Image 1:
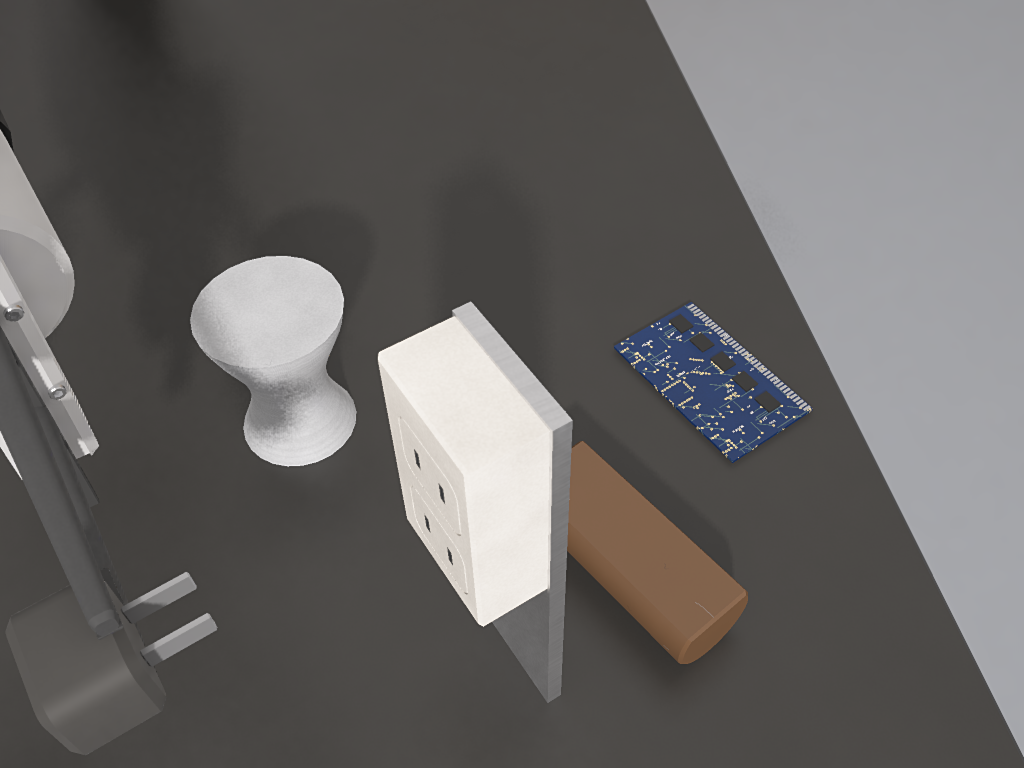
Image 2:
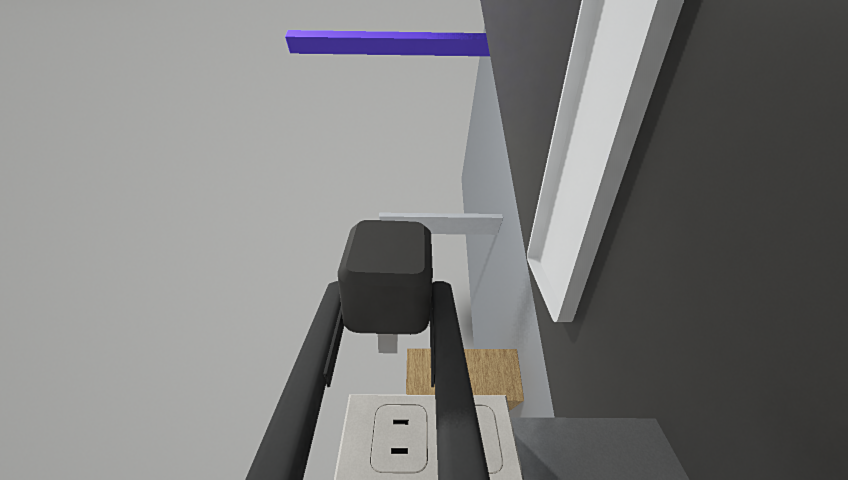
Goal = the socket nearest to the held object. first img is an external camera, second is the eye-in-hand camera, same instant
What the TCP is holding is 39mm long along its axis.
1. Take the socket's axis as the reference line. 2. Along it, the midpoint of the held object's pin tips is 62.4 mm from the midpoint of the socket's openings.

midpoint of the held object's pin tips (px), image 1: [202, 599]
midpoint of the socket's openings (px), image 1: [429, 476]
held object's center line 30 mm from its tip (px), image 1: [79, 668]
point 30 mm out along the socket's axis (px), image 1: [324, 531]
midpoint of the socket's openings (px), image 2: [400, 436]
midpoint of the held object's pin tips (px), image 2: [389, 337]
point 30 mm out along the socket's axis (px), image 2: [398, 397]
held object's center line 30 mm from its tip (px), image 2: [388, 270]
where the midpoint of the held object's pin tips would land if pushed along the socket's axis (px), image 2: [394, 430]
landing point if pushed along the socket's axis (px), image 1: [433, 477]

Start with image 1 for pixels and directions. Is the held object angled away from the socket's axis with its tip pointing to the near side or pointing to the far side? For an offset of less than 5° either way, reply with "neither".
neither

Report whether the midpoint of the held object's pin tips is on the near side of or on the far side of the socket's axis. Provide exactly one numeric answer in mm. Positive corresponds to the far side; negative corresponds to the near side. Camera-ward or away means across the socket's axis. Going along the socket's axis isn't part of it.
-3.4

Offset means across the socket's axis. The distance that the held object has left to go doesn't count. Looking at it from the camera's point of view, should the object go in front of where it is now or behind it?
behind

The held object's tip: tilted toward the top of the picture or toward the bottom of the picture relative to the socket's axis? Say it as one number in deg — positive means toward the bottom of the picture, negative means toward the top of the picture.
-1

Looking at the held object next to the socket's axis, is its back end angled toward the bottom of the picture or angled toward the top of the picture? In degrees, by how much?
down, 1°

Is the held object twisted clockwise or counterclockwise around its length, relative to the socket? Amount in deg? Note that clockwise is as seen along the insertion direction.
0°
